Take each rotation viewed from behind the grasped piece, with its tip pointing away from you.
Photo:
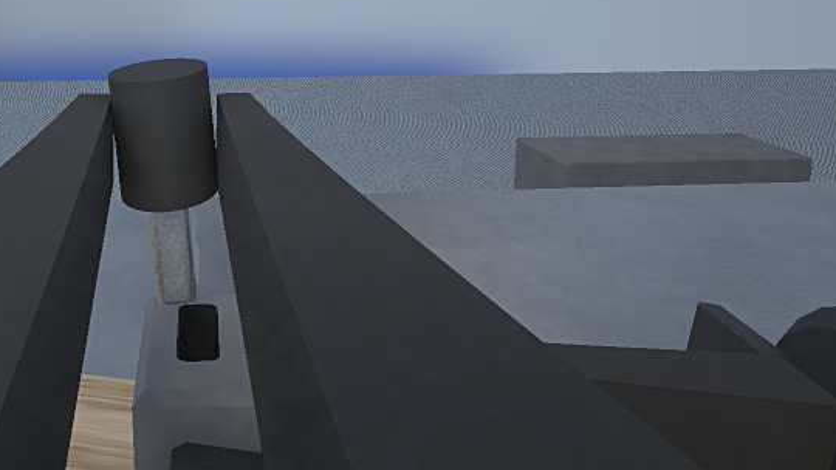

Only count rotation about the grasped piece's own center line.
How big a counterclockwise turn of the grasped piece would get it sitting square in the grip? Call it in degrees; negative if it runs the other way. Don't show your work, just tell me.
3
